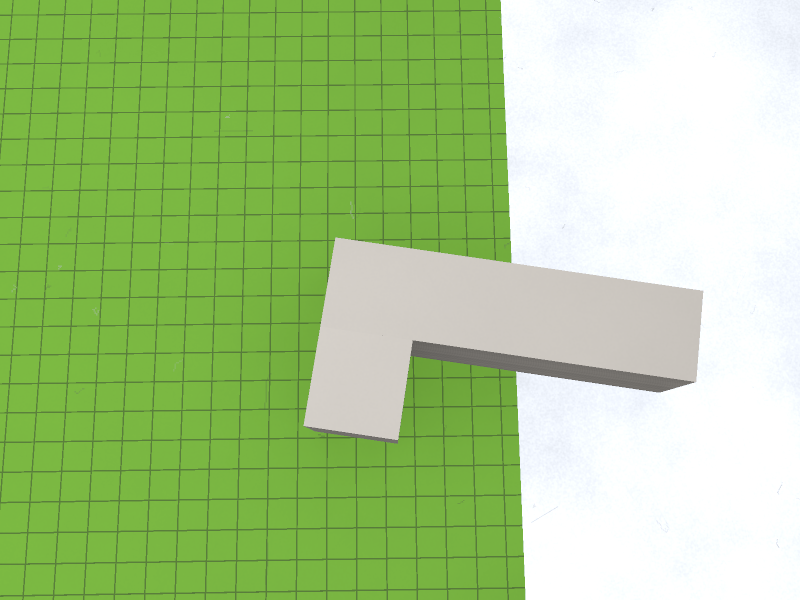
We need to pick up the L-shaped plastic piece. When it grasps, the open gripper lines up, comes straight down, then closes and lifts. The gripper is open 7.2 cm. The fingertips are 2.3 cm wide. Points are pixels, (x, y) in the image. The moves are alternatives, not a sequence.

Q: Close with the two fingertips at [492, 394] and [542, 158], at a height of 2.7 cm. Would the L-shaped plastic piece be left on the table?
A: No.

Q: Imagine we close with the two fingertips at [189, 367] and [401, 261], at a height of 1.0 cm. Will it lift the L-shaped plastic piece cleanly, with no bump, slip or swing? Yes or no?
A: No

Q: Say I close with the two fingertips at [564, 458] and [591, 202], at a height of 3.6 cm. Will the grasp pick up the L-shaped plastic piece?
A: No.

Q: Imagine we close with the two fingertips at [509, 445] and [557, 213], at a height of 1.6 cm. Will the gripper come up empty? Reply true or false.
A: false

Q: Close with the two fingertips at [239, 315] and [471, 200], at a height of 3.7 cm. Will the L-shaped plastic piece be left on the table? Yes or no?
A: Yes

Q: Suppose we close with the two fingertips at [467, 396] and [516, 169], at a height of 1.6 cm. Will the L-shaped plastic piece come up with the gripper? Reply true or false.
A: true

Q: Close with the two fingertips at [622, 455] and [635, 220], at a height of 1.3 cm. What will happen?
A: It's held firmly, and lifts cleanly.

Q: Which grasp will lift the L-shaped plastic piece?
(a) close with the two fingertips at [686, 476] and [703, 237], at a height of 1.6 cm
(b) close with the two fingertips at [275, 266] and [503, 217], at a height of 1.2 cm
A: (a)

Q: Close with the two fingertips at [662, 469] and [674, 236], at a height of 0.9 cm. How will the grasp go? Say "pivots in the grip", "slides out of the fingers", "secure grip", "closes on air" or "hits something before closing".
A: secure grip
